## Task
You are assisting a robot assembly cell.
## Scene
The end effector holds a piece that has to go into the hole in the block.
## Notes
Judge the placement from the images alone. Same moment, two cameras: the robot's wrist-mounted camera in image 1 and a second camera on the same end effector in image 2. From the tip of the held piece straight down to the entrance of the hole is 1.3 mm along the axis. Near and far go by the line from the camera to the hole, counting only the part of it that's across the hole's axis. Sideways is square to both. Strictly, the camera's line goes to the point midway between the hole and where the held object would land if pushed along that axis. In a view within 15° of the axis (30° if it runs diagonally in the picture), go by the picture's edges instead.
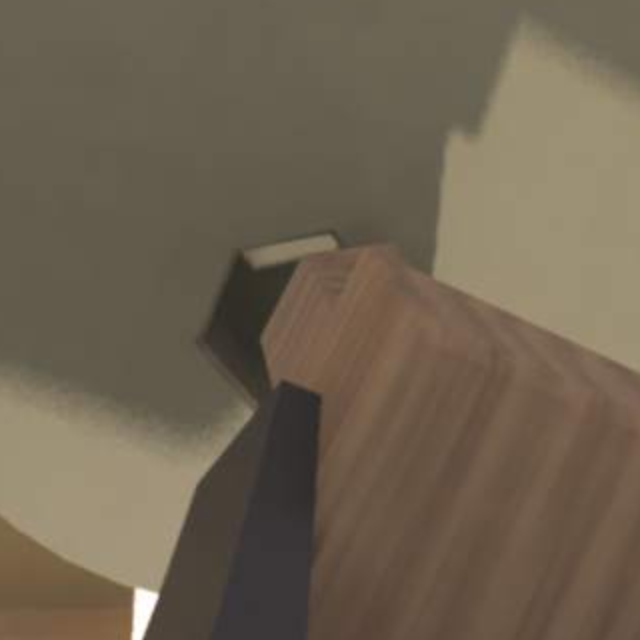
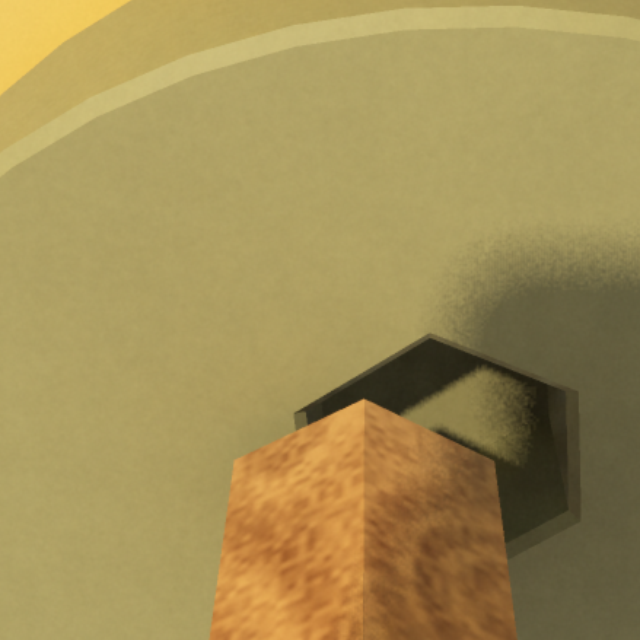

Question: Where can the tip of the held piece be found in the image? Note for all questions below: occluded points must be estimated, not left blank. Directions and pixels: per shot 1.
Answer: (348, 321)

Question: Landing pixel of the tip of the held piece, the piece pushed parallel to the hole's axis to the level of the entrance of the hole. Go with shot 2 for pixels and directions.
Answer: (364, 499)

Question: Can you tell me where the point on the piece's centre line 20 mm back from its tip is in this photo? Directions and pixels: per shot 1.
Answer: (392, 404)

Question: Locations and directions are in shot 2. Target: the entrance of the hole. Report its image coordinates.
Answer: (440, 468)

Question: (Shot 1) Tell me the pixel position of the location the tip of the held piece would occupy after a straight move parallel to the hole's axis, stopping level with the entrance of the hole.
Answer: (346, 317)

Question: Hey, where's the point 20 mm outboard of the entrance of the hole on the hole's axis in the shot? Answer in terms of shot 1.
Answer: (323, 406)

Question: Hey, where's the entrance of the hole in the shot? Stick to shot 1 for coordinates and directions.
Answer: (295, 321)

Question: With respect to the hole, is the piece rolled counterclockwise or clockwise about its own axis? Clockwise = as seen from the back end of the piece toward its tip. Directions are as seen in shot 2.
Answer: clockwise

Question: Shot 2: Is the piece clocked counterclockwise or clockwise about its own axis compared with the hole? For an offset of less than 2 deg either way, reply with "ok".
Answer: clockwise

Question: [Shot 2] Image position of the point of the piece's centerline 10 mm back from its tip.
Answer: (363, 605)

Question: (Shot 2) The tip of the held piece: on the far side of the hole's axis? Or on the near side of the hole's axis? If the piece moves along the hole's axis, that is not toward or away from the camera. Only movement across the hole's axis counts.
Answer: far side

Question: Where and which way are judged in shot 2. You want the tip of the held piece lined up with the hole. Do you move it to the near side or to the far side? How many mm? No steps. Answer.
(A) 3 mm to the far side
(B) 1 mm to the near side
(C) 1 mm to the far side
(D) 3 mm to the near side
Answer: D

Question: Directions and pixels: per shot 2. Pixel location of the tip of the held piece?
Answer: (364, 510)

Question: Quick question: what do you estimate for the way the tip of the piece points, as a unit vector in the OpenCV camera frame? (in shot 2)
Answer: [0.00, -0.48, 0.88]

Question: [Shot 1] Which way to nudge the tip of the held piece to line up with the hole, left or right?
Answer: left

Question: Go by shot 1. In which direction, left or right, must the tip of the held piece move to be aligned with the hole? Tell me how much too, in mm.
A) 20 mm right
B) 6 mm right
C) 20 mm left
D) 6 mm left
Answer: D

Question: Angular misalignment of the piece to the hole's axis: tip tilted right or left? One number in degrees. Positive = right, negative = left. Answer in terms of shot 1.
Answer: -1
